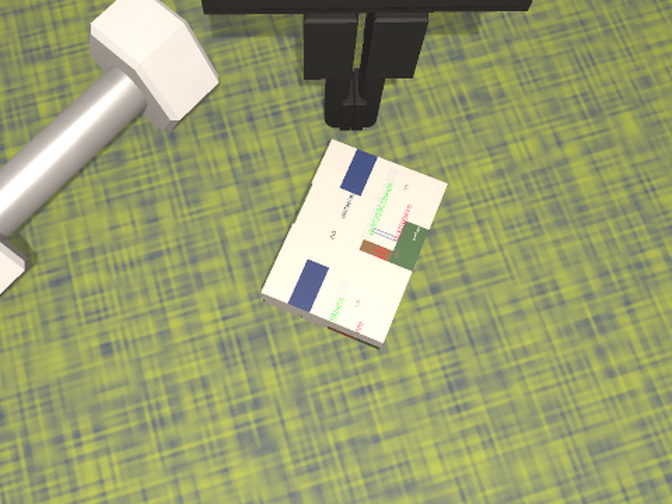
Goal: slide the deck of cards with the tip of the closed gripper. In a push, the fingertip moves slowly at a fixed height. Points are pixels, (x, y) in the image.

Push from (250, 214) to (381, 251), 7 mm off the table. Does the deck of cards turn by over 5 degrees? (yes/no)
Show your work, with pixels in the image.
In the image, it goes mostly right.
The center of mass is at (355, 243).
The push's line passes through the center of mass.
Pushing right, through the center of mass, slides it with almost no turn.
Answer: no
